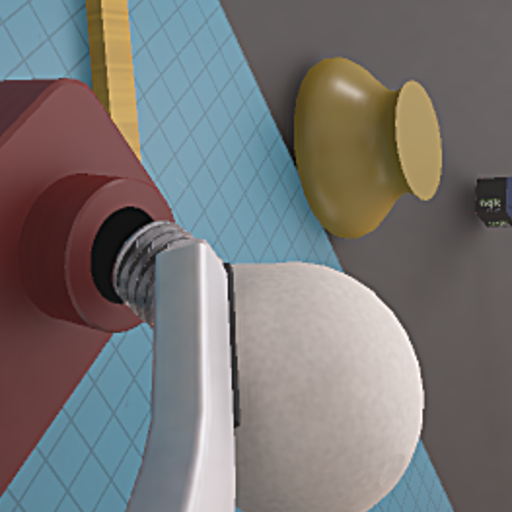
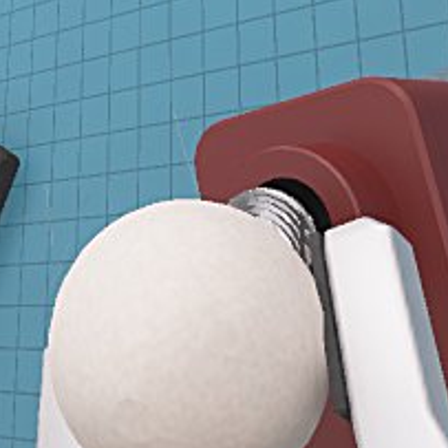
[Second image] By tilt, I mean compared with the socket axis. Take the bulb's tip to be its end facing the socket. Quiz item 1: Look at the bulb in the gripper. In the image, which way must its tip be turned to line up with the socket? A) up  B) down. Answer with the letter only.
B
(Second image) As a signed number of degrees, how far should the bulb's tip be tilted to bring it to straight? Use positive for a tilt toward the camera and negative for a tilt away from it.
+13°
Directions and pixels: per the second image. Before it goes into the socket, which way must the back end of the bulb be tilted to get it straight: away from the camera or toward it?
The back end must be tilted 13° away from the camera.
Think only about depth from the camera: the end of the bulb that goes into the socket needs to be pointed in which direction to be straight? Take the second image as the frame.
Toward the camera
